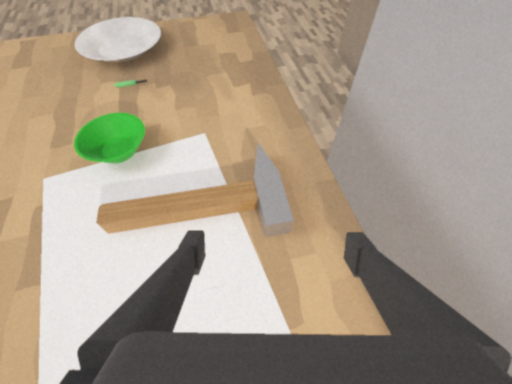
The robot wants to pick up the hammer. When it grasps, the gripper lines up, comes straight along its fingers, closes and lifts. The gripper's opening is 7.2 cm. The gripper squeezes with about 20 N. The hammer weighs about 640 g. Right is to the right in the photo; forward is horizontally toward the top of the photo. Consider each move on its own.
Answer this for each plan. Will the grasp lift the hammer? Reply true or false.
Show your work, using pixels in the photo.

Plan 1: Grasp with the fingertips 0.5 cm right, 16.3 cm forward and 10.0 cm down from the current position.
Open fingertips: [237, 145] and [300, 146]
Their height above the table: 4.3 cm
Way in: clear.
Between the pads: nothing. They close 1.1 cm to the side of it.
Answer: false

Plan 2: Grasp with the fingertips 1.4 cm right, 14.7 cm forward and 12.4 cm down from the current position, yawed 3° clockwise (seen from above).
Open fingertips: [246, 168] and [306, 171]
Their height above the table: 1.9 cm
Way in: clear.
The fingers overlap it by 2.3 cm from their tips.
Width at the pads: 2.9 cm
Once gripped, the pads press on it about 10° from head-on.
Weight: about 640 g
Center of mass: [261, 195]
The pads can hold that.
Answer: true
